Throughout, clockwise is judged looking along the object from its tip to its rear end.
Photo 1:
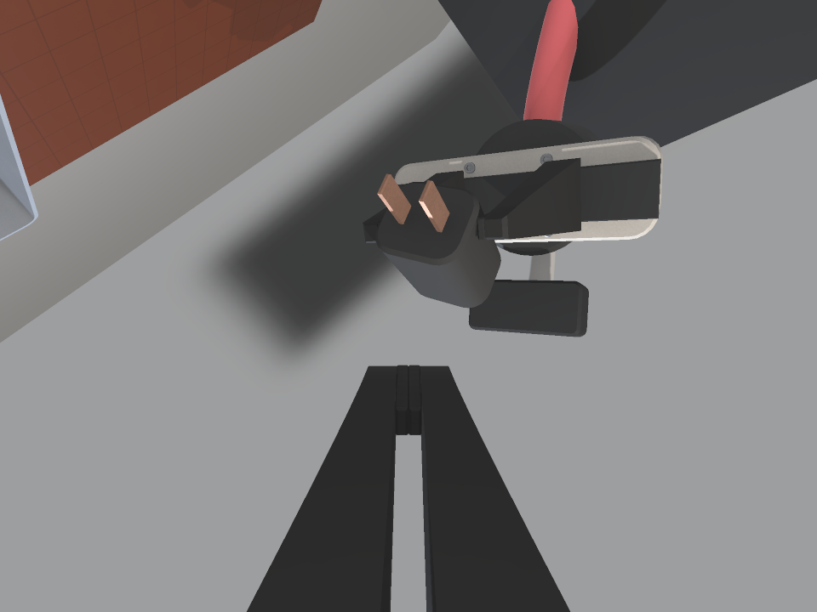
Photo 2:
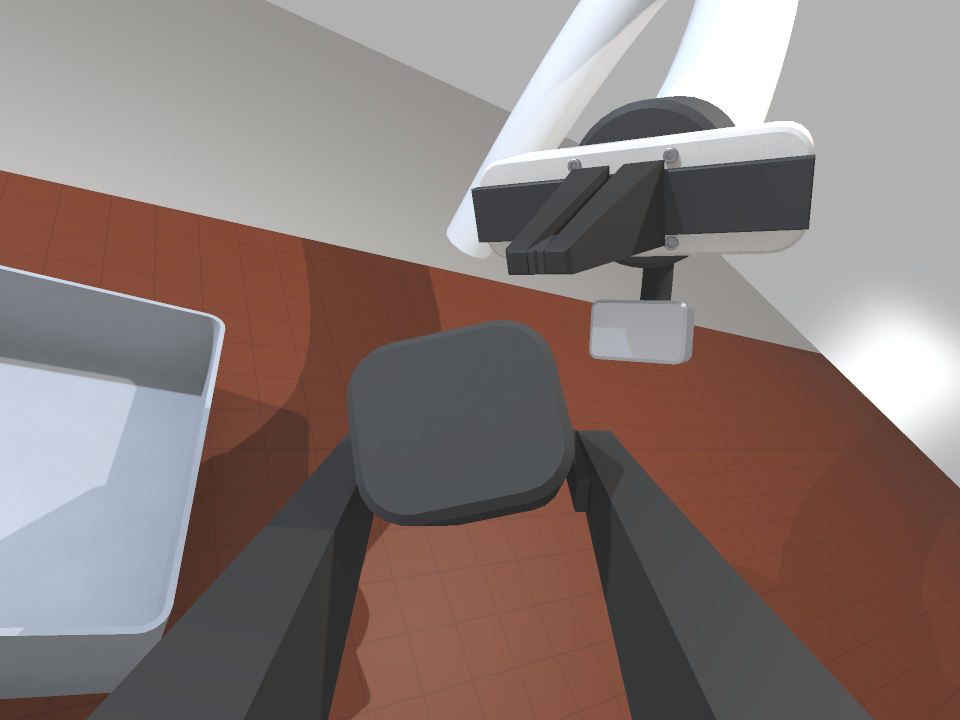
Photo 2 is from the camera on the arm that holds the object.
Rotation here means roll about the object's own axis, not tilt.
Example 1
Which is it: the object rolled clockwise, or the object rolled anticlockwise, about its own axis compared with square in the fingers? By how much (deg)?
11 degrees clockwise
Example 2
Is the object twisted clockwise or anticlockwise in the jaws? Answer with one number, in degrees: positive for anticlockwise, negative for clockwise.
-11
